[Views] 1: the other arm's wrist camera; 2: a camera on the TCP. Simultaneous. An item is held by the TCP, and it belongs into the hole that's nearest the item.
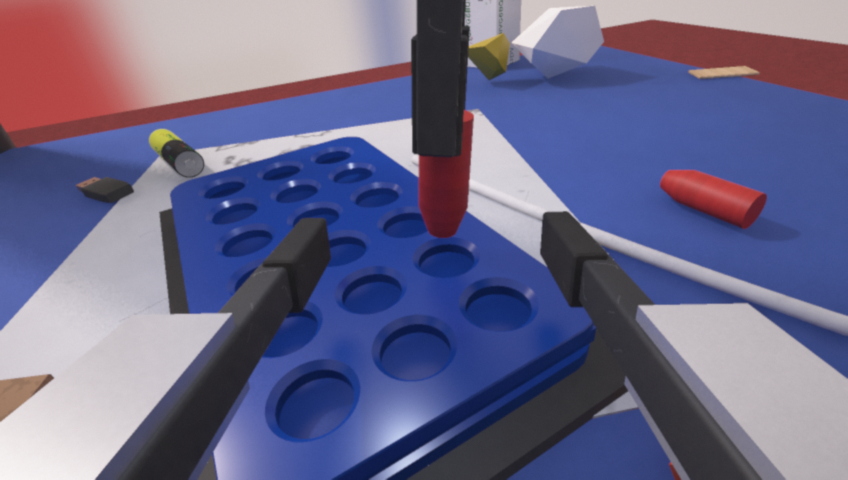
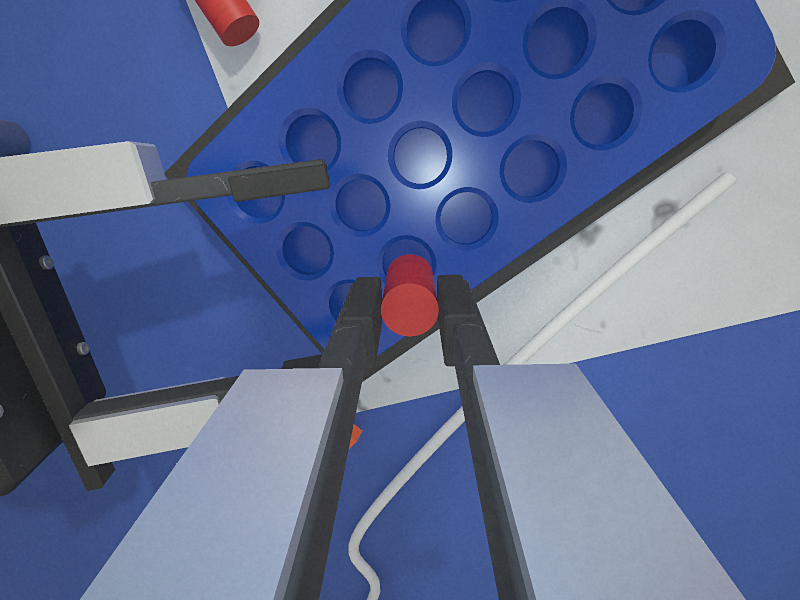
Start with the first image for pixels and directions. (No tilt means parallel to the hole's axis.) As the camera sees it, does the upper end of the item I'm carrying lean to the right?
Yes
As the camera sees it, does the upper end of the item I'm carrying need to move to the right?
No
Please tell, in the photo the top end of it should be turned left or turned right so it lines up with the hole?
left
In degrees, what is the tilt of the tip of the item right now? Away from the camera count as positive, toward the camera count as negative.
-3°
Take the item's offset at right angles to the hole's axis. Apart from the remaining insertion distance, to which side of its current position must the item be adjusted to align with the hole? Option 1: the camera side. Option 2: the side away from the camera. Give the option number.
1
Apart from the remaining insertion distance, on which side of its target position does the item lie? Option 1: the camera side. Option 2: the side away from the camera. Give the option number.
2
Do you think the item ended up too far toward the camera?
No
